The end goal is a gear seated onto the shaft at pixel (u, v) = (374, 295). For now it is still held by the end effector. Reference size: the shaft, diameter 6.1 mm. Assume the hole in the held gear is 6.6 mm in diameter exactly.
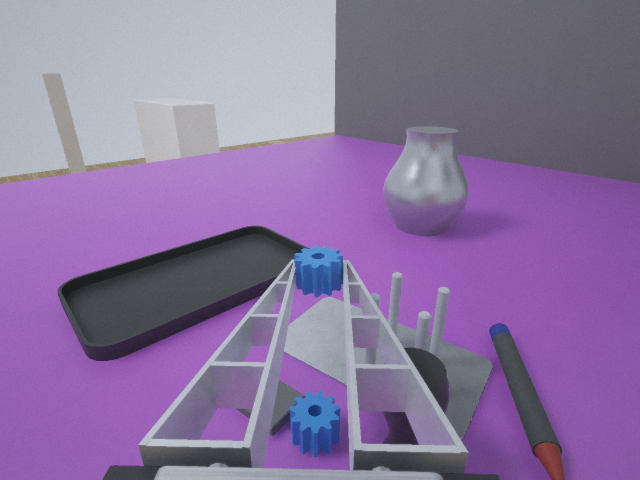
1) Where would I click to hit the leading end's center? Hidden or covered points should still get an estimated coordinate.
[319, 284]
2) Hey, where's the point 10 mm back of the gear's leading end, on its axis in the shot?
[318, 266]
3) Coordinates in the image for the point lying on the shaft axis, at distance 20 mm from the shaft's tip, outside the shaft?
[376, 261]
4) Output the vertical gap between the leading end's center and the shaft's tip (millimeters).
10
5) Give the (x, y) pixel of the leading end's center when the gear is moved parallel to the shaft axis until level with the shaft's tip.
[320, 300]
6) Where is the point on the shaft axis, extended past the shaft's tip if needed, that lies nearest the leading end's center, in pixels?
[375, 279]
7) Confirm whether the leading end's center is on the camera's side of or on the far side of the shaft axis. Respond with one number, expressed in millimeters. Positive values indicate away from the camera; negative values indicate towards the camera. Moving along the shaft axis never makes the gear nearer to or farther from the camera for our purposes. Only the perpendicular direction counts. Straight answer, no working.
-7
